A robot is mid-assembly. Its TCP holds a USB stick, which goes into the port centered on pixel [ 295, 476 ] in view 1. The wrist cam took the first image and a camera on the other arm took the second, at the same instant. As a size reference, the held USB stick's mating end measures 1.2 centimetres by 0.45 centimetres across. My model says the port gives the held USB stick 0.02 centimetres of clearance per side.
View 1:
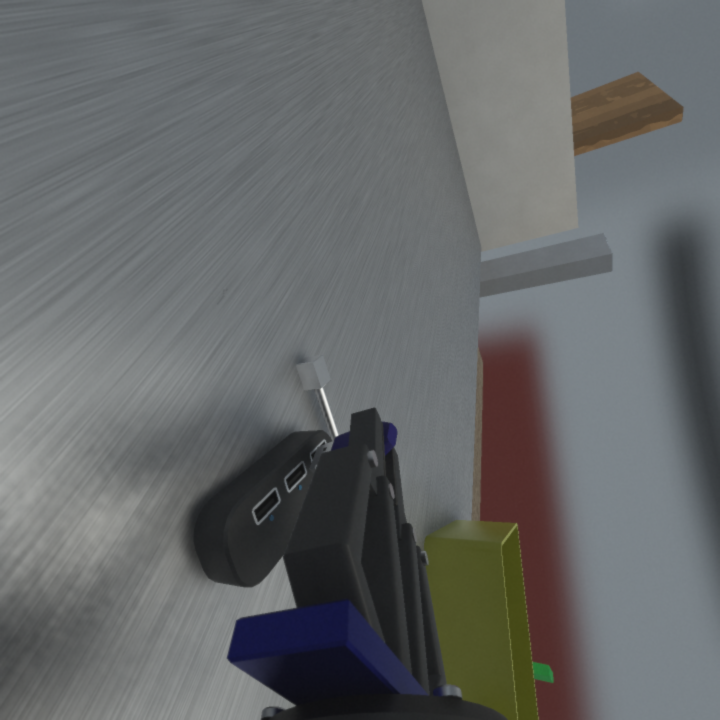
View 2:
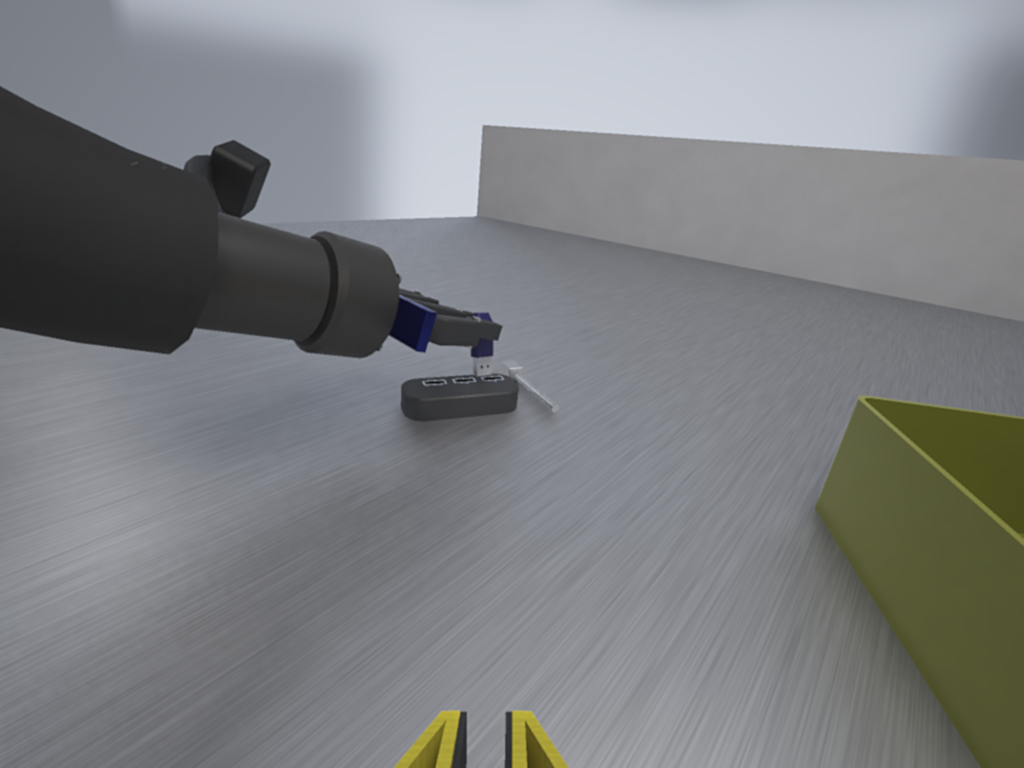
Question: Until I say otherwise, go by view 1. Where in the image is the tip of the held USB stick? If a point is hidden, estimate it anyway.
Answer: (316, 460)
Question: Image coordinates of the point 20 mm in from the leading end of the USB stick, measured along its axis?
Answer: (352, 448)
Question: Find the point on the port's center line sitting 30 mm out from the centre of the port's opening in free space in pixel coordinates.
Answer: (361, 476)
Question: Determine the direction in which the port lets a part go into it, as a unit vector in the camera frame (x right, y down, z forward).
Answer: [-0.89, 0.13, 0.44]
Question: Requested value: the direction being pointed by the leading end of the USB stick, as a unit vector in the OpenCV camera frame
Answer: [-0.79, 0.38, 0.47]
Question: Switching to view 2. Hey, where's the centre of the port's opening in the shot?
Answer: (464, 380)
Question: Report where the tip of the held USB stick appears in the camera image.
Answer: (482, 375)
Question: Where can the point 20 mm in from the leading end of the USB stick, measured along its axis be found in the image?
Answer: (482, 343)
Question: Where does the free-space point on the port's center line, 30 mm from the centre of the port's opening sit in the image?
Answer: (467, 335)
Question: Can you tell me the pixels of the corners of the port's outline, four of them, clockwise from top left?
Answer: (453, 379), (472, 378), (474, 381), (455, 382)
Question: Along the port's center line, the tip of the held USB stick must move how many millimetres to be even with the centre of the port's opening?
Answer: 2.7 mm
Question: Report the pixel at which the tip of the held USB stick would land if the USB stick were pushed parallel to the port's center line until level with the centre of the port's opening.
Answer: (482, 379)
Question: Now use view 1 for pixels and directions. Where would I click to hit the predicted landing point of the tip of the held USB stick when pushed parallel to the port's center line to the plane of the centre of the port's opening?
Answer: (311, 460)
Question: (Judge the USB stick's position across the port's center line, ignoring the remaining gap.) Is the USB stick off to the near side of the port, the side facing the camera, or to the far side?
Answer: far
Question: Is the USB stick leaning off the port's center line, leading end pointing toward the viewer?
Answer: no
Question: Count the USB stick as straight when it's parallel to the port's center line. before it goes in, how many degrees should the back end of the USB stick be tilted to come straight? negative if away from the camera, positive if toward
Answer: -8°
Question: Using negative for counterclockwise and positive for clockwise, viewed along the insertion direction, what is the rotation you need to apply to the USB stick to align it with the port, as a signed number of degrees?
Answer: +22°
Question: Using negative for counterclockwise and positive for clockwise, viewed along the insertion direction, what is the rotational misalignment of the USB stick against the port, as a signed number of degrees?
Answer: -22°
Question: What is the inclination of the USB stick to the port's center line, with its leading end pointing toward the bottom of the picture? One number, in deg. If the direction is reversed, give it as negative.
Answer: 13
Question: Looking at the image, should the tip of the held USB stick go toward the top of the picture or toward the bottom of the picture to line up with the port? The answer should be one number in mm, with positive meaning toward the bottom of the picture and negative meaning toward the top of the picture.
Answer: 6.1
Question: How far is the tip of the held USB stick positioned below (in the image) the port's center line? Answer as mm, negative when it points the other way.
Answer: -6.1
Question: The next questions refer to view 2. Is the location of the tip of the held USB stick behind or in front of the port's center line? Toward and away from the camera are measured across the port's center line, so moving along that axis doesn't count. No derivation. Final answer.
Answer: behind
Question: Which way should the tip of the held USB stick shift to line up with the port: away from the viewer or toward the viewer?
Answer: toward
